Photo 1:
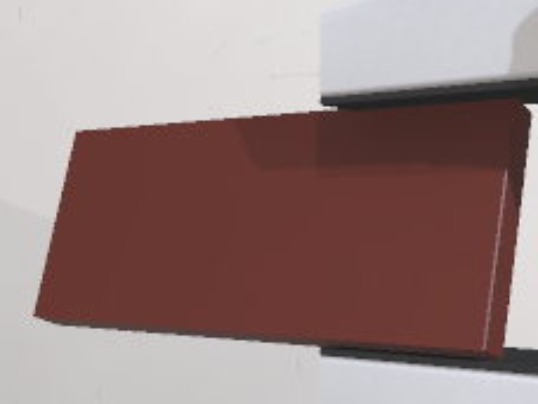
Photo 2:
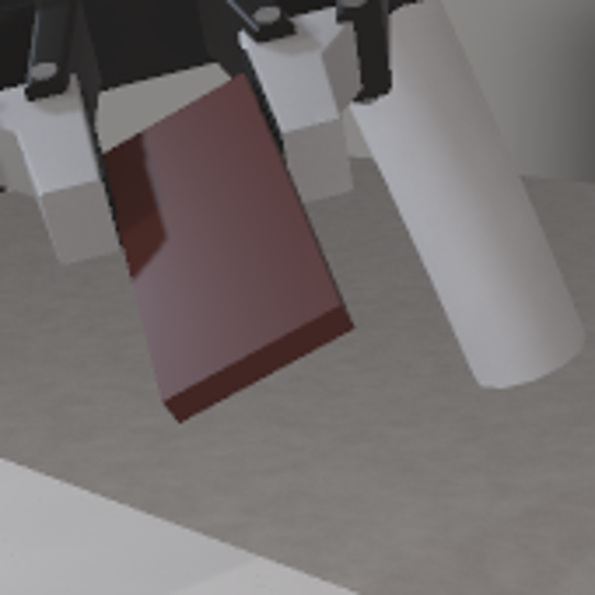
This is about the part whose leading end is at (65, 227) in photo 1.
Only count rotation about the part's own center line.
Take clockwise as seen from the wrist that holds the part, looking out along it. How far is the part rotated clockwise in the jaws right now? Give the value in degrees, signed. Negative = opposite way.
18
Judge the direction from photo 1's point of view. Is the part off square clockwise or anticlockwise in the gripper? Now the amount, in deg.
18° clockwise
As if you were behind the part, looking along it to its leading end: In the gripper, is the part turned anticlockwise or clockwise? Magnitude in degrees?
18° clockwise
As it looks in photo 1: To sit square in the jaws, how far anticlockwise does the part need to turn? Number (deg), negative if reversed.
18
